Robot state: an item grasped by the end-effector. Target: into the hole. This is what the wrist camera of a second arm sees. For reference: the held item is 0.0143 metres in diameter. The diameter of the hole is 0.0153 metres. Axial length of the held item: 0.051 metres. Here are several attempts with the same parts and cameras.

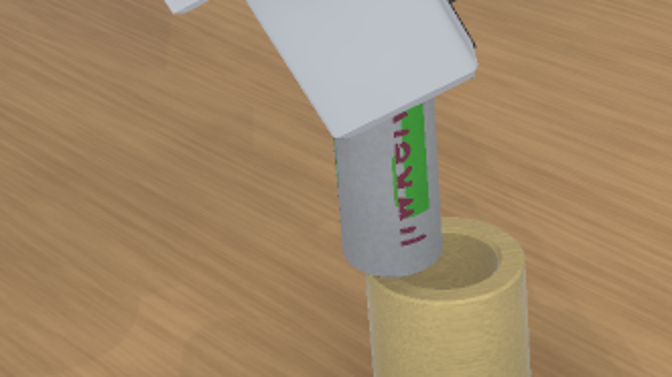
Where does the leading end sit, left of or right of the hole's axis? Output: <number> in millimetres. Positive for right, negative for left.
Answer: -7.2
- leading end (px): (392, 249)

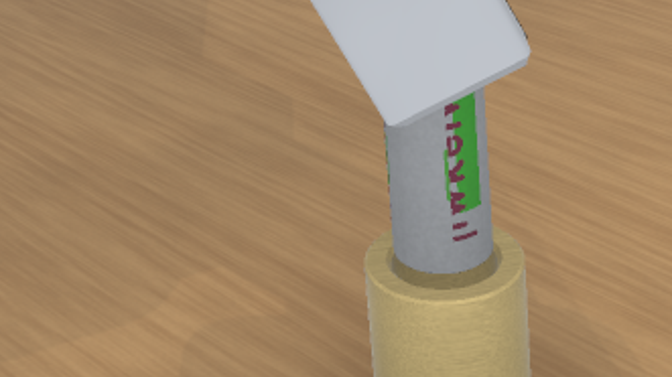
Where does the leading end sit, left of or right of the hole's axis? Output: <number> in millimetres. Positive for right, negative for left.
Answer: 0.0
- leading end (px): (443, 248)

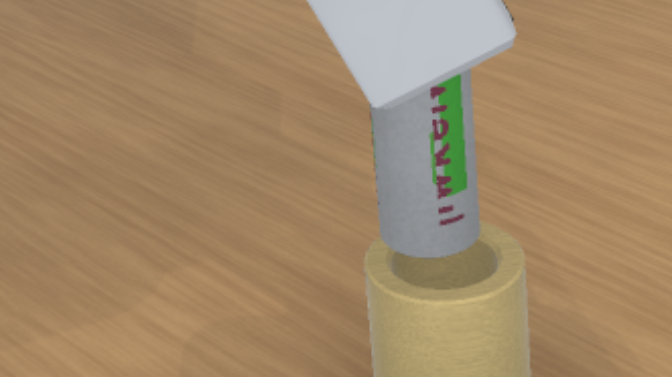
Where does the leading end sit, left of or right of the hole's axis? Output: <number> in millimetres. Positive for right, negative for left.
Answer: -1.7
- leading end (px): (430, 232)

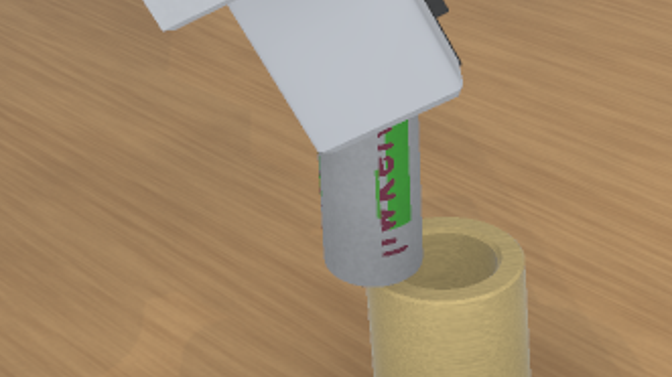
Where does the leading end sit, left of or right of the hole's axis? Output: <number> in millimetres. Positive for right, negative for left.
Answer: -10.1
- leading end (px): (373, 258)

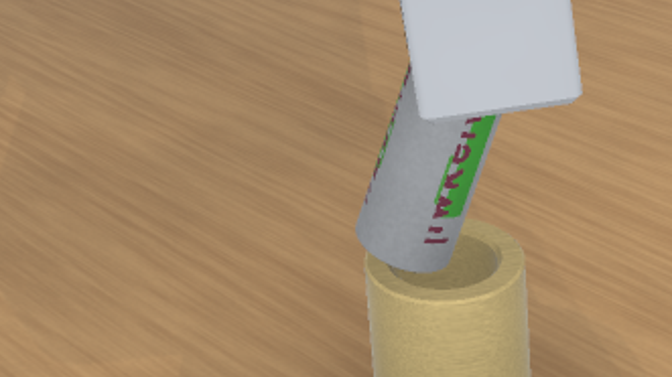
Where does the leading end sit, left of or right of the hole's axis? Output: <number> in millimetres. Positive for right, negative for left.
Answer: -5.8
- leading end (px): (402, 243)

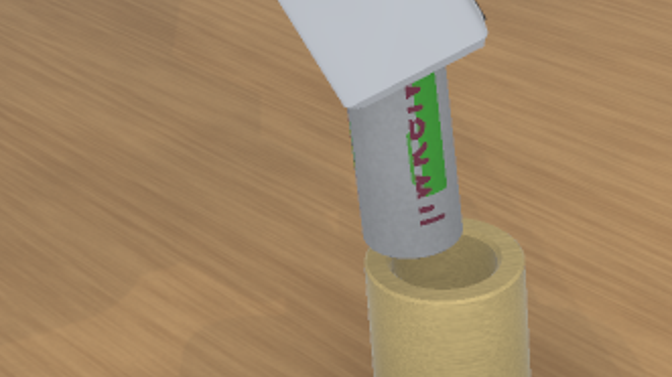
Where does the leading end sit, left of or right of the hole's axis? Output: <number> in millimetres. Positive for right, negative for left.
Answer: -4.2
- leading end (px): (413, 233)

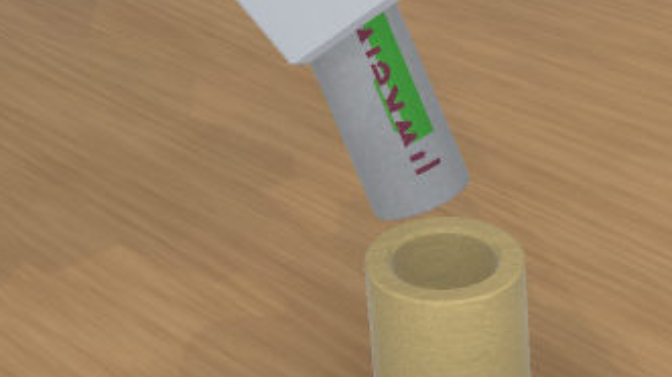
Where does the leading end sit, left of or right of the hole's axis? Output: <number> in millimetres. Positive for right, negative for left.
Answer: -2.3
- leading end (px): (423, 197)

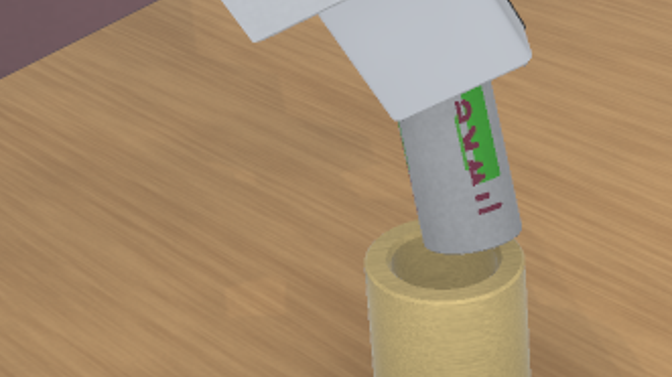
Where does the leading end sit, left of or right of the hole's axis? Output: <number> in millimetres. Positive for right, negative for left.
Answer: 4.4
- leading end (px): (473, 237)
